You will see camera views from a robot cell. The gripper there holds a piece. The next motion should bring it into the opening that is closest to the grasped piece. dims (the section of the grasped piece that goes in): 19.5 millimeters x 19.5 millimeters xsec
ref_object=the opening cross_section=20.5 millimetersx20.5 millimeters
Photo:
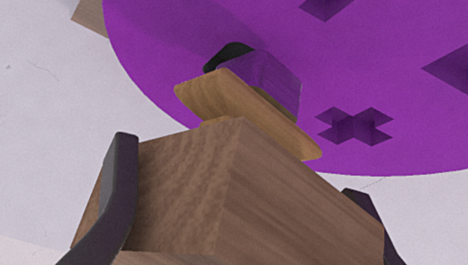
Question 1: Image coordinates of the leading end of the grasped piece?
[258, 74]
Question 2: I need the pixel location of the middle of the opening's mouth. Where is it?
[242, 70]
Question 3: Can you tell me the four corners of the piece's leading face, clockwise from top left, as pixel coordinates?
[214, 65], [263, 46], [304, 83], [254, 98]
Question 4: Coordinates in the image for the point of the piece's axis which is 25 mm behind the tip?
[242, 150]
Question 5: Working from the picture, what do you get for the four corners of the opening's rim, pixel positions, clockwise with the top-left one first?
[198, 70], [233, 38], [291, 69], [251, 97]
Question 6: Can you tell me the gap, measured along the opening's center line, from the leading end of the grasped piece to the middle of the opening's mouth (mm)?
6
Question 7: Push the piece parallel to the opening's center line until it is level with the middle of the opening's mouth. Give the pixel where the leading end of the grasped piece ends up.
[260, 60]
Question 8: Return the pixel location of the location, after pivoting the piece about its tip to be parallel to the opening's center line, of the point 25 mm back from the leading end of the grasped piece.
[249, 149]
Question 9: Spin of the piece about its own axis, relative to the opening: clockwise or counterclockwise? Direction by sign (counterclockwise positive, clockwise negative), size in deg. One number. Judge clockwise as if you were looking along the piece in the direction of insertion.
-15.3
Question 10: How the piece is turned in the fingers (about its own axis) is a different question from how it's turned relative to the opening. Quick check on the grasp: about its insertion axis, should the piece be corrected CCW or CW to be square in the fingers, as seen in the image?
CCW
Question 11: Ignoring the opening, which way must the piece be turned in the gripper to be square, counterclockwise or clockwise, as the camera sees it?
It must be turned counterclockwise in the gripper.
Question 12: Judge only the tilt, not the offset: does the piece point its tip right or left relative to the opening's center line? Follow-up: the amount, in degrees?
3.6 degrees right
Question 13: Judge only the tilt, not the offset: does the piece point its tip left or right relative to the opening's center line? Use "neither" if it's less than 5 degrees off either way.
neither
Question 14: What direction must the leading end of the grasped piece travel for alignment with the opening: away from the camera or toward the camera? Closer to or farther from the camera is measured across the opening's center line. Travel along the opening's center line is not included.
Away
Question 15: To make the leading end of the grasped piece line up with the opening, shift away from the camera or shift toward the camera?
Away
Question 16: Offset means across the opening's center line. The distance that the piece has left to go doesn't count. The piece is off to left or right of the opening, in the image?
Right
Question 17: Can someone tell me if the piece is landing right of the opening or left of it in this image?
It's landing right of it.
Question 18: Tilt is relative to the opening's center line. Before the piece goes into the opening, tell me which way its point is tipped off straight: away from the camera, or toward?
Toward
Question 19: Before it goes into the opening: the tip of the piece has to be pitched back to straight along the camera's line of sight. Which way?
Away from the lens
